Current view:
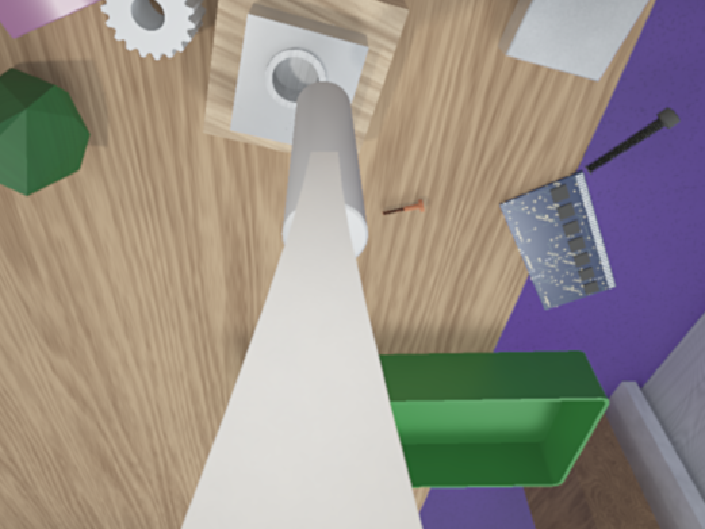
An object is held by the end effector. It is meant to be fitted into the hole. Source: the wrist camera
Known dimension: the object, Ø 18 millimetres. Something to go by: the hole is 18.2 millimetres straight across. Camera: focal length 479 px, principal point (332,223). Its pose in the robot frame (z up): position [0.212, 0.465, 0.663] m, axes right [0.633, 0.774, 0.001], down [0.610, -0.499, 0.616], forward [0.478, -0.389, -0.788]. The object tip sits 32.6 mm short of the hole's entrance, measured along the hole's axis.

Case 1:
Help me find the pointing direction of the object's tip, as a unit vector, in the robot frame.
[0.02, -0.04, -1.00]

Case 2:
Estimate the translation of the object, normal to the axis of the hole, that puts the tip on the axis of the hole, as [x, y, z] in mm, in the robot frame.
[-4.4, -11.0, 0.0]

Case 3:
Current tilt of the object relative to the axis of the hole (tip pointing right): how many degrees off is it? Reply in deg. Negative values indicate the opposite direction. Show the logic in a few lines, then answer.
Tip at (323,108)
20 mm back along its center line: (324,134)
If it were straight, that would be at (322,137)
The difference has a component of 1.0 px right
At about 3.41 px/mm, that's 1.0 / 3.41 = 0.3 mm
Its tail end leans asin(0.3 / 20) = 1° that way, so its tip points left
Final answer: -1

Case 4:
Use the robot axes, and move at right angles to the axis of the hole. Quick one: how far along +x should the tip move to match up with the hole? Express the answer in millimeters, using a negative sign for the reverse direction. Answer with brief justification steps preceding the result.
Move right ≈ -10.8 mm, along [0.72, 0.69, 0.00]
Move farther from the camera ≈ 4.9 mm, along [0.69, -0.72, 0.00]
x: -10.8 × 0.72 + 4.9 × 0.69 = -4.4 mm
Final answer: -4.4

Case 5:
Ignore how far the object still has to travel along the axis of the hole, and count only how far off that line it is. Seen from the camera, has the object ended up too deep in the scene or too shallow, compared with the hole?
Too shallow

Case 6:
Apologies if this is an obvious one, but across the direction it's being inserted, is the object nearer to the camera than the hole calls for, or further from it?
nearer

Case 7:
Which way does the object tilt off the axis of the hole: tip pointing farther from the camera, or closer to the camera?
Farther

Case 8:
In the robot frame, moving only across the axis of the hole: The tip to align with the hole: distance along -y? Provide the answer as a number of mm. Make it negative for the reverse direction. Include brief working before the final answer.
Move right ≈ -10.8 mm, along [0.72, 0.69, 0.00]
Move farther from the camera ≈ 4.9 mm, along [0.69, -0.72, 0.00]
y: -10.8 × 0.69 + 4.9 × -0.72 = -11.0 mm
Final answer: 11.0

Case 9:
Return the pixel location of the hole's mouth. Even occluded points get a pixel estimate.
(295,80)

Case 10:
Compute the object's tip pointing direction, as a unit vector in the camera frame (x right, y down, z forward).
[-0.02, -0.59, 0.81]

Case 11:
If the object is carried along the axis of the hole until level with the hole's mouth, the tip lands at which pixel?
(324,71)

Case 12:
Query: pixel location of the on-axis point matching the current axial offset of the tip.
(289,117)

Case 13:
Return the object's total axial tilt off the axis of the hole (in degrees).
2 degrees
